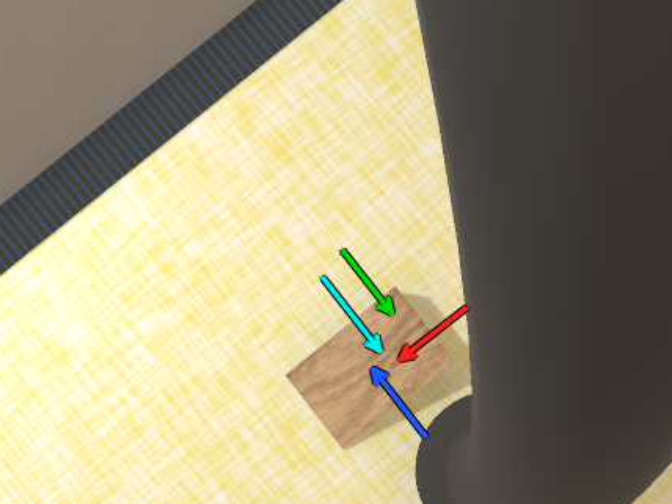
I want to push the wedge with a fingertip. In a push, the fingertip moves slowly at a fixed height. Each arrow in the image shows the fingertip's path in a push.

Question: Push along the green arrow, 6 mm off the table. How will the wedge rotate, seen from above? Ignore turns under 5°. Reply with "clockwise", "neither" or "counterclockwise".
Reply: clockwise
